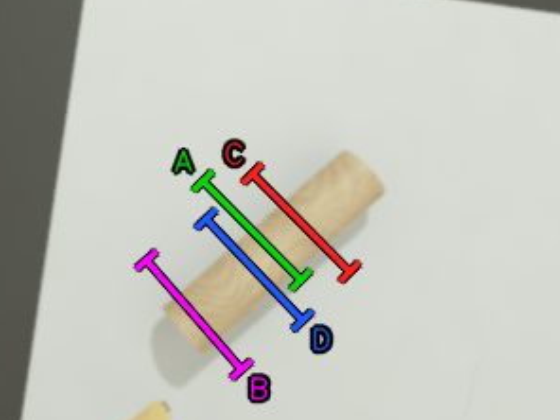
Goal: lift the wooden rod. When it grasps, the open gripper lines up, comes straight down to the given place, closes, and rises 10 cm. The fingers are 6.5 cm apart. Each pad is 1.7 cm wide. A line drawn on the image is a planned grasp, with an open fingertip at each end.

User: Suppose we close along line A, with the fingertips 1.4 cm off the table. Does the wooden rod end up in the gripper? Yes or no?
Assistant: Yes
